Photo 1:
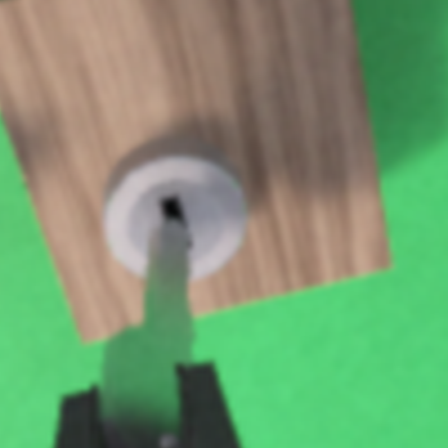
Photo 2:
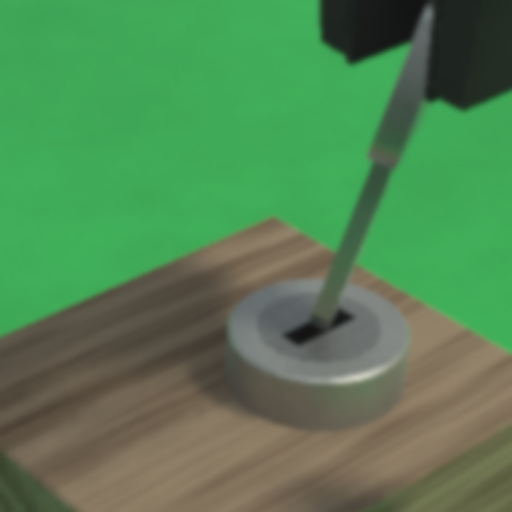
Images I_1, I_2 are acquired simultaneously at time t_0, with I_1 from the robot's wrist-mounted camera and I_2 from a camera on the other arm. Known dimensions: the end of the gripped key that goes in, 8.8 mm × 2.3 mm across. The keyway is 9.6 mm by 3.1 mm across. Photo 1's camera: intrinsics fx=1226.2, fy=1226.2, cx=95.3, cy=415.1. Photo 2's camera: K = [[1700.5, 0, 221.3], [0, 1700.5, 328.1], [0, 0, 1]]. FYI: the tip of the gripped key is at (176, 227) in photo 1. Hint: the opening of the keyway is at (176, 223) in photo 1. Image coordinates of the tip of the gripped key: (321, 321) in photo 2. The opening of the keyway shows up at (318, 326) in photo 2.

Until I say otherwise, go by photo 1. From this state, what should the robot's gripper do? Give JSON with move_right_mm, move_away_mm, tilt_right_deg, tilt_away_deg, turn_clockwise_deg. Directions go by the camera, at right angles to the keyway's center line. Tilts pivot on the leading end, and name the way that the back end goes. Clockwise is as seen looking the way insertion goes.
{"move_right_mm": 0.0, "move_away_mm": -0.4, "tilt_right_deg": 8, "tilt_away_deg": -14, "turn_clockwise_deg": 31}
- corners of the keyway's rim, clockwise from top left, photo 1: (158, 199), (178, 194), (193, 247), (173, 252)
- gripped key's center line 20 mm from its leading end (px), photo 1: (170, 328)
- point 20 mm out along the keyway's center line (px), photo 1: (185, 296)
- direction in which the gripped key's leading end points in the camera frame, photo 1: [0.08, -0.80, 0.59]
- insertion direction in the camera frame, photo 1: [-0.02, -0.62, 0.78]
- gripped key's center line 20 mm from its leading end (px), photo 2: (379, 178)
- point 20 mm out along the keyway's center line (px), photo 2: (328, 178)
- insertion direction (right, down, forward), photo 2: [-0.02, 0.83, 0.56]
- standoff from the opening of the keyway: 1 mm
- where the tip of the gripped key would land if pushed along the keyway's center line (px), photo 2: (321, 325)
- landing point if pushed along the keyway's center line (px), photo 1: (176, 225)
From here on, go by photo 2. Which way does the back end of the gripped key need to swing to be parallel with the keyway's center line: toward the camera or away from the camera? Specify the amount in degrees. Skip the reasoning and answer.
3° toward
